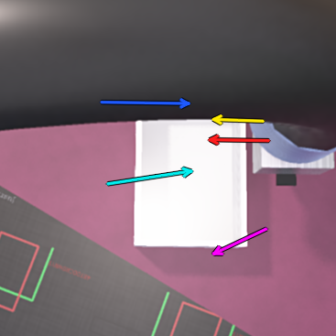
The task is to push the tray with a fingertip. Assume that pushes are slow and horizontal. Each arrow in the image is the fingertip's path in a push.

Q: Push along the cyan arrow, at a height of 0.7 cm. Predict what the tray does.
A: It slides along with almost no turn.
